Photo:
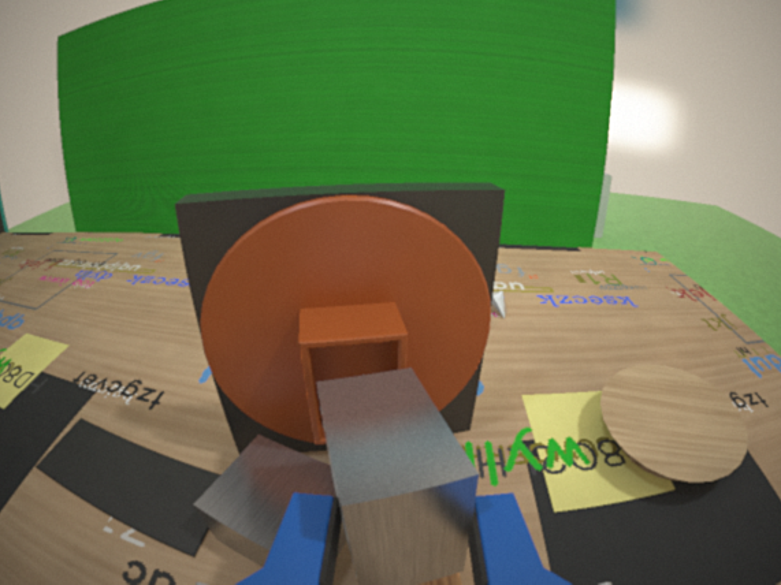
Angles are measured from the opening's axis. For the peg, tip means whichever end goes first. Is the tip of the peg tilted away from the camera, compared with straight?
Yes
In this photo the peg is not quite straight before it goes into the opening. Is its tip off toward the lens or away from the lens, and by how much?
Away from the lens, 7.4°
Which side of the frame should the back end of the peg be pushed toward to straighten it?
Left
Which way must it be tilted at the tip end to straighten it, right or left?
right
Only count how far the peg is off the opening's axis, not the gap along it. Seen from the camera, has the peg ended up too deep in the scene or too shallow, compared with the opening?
Too deep
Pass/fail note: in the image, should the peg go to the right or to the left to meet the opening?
To the left
